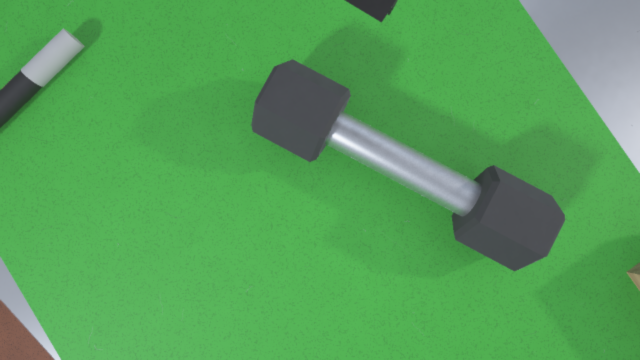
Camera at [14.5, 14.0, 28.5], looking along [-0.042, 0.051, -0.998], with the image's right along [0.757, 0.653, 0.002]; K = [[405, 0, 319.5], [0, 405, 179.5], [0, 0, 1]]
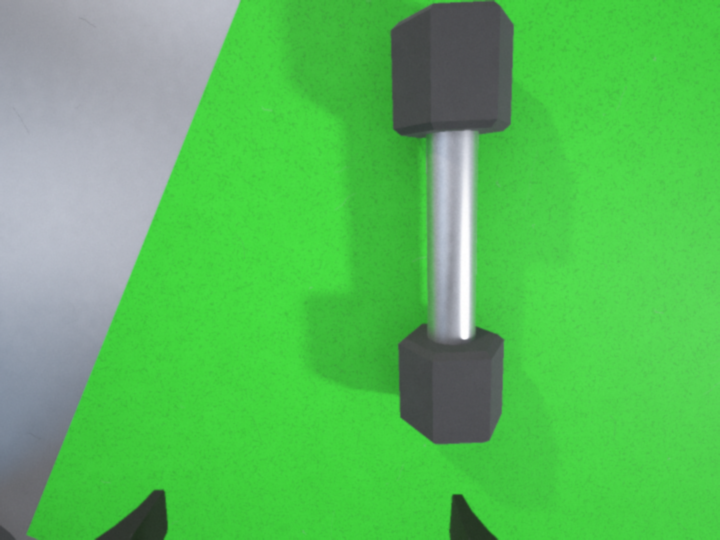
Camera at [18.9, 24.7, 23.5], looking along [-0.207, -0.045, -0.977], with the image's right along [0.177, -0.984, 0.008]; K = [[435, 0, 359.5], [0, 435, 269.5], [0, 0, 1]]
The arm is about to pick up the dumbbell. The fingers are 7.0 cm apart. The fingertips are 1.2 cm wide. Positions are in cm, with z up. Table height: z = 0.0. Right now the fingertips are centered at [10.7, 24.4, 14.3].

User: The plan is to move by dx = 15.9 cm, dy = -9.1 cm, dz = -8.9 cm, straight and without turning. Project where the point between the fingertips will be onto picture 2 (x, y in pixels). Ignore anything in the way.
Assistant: [634, 15]

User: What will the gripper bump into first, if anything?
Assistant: Nothing
